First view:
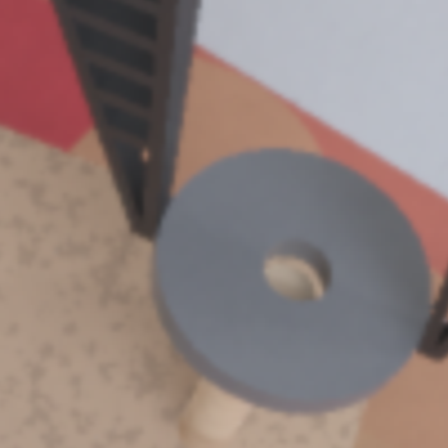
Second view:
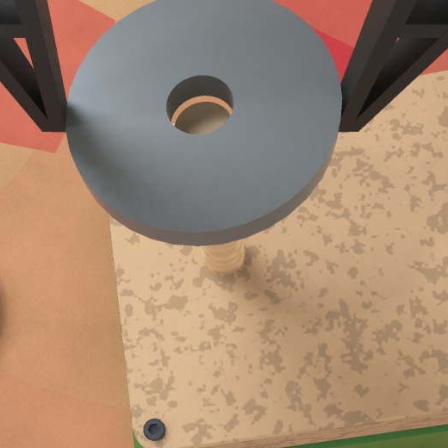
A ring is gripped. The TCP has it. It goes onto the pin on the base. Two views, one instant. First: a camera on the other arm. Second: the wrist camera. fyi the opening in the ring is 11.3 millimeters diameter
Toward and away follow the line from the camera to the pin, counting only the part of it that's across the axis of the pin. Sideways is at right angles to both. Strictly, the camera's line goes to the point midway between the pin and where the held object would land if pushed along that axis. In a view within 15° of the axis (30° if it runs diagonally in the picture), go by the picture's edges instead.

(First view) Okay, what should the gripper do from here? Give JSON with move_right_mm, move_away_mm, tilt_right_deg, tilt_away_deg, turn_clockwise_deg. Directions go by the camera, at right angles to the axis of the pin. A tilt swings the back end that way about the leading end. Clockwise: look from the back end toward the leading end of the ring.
{"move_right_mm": 0.0, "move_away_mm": -0.3, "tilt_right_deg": 0, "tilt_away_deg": 0, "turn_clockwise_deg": 0}
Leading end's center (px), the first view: [288, 286]
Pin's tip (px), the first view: [285, 292]
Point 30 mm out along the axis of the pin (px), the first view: [337, 203]
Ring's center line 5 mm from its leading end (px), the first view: [296, 272]
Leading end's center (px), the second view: [202, 124]
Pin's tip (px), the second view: [203, 127]
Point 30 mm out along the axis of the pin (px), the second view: [184, 4]
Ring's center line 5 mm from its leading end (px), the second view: [200, 107]
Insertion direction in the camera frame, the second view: [0.15, 0.28, 0.95]
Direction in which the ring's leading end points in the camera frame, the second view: [0.15, 0.27, 0.95]
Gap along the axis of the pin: 1.6 mm
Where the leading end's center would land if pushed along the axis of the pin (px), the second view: [203, 129]
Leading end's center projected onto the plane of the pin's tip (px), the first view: [286, 291]
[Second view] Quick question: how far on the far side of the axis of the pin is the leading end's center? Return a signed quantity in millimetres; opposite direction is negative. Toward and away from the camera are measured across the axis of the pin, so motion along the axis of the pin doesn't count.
-0.3
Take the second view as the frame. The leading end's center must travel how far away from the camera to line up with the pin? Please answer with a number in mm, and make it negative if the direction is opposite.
0.3
